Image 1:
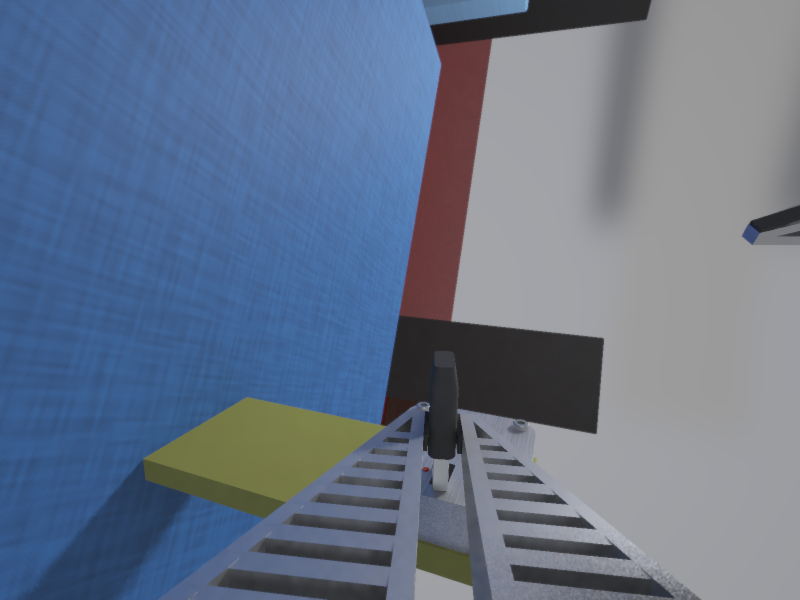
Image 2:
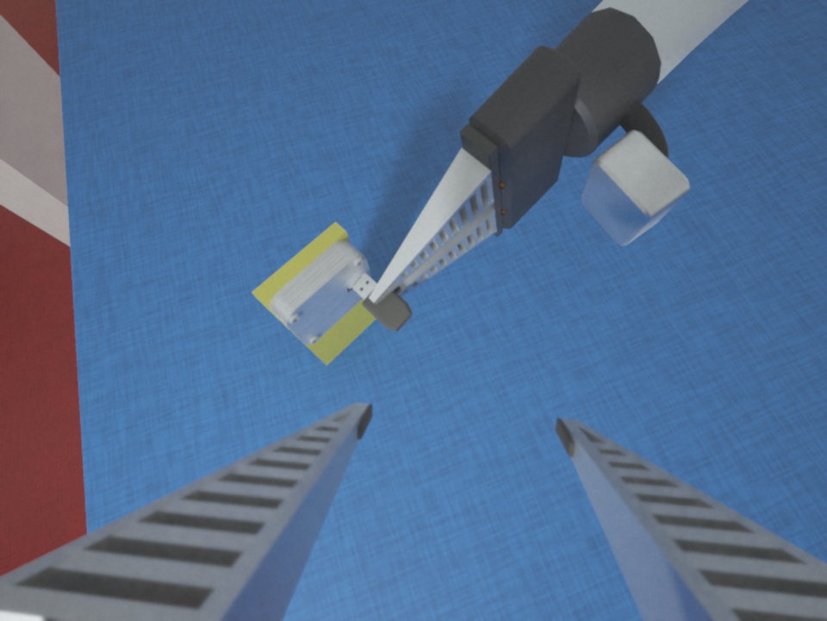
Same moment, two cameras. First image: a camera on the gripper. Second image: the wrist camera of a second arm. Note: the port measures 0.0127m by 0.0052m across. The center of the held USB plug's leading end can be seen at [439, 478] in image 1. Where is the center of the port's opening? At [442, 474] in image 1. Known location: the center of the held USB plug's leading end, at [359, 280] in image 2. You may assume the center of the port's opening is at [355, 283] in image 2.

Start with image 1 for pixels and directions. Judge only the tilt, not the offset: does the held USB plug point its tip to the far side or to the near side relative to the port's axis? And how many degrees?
0°

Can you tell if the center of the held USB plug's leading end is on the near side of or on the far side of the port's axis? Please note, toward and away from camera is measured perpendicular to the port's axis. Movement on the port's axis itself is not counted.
near side

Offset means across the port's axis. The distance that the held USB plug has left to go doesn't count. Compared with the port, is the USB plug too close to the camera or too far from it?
Too close

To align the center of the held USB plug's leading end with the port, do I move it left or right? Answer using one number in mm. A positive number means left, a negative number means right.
-0.8

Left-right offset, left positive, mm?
0.8 mm

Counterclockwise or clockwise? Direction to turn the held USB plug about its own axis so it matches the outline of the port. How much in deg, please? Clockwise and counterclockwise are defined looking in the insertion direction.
16° clockwise

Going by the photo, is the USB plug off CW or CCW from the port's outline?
It's off 16° CCW.
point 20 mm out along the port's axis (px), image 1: [445, 414]
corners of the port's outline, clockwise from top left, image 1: [439, 461], [455, 464], [445, 488], [428, 483]
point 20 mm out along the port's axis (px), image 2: [378, 305]
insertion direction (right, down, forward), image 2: [-0.71, -0.64, 0.28]
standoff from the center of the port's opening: 0.2 mm
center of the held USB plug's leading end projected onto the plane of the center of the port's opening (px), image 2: [359, 280]
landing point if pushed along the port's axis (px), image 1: [439, 479]
